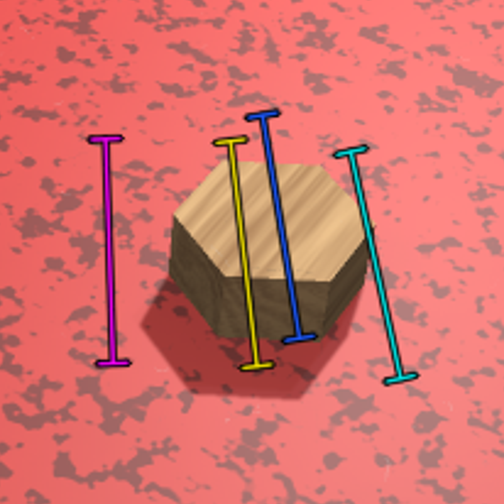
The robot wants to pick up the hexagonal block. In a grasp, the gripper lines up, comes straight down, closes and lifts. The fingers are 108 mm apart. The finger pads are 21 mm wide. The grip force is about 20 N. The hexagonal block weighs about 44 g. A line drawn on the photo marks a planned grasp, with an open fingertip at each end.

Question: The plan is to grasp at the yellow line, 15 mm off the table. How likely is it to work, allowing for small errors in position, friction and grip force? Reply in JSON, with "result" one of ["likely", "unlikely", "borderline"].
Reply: {"result": "likely"}
